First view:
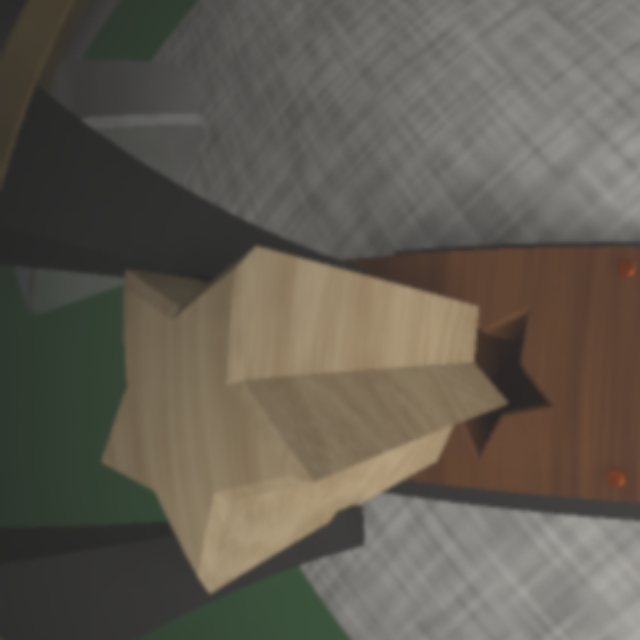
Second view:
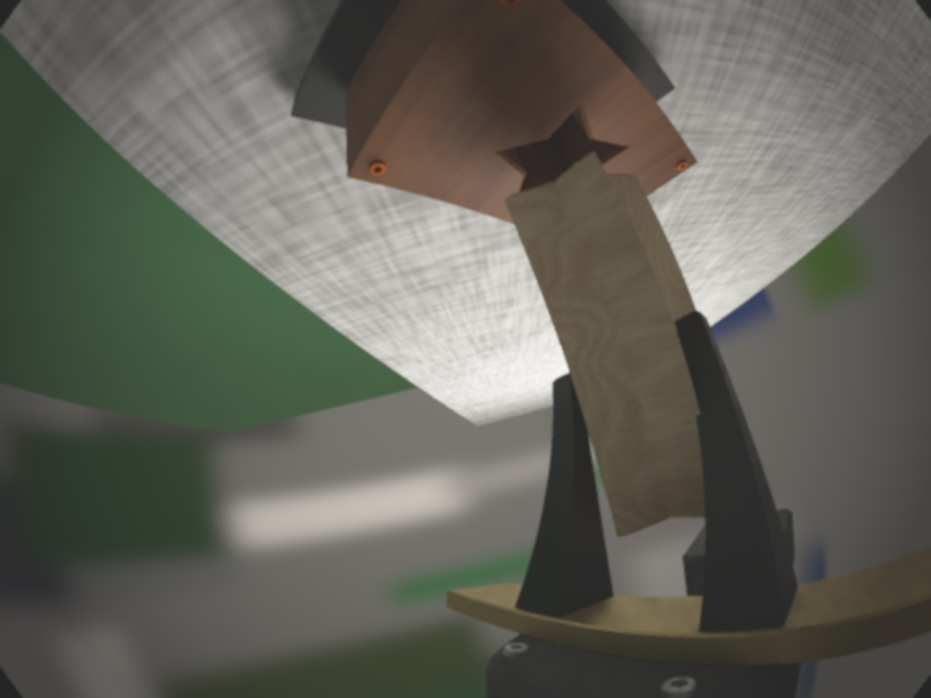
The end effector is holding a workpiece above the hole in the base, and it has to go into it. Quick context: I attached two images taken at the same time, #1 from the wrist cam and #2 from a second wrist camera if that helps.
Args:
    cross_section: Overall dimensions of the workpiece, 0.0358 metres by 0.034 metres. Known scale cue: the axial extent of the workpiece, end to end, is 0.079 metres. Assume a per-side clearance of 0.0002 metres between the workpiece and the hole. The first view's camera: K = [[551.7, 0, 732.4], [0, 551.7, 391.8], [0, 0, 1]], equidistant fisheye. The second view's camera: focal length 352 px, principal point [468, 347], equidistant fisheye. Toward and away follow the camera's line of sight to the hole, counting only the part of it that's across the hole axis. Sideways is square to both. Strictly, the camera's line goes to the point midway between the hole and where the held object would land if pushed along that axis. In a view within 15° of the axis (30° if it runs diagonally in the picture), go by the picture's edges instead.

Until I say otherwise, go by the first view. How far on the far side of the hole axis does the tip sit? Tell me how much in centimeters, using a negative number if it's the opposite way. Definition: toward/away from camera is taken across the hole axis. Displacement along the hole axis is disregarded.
0.5

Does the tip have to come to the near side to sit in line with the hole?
Yes

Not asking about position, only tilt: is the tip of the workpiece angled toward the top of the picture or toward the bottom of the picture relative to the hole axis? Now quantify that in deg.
Up, 4 deg

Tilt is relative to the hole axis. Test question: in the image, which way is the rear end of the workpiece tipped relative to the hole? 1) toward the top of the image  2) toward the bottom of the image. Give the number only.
2

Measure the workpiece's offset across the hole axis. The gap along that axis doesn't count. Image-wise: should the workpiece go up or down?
Up

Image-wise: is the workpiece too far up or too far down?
Too far down

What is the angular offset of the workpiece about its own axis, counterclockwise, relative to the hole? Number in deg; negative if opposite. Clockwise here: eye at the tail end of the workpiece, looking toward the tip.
2

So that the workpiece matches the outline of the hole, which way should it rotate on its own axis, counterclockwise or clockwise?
Clockwise

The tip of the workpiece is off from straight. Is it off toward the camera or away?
away

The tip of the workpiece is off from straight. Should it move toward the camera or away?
toward
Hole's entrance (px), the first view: [479, 375]
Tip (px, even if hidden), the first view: [435, 376]
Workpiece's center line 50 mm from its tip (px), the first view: [314, 393]
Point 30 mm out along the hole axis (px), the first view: [412, 367]
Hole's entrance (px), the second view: [562, 163]
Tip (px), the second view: [566, 193]
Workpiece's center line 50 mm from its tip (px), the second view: [643, 389]
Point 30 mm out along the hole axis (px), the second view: [608, 252]
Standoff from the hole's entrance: 1.3 cm
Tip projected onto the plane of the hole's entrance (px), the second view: [548, 159]
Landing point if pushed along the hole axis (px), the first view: [461, 379]
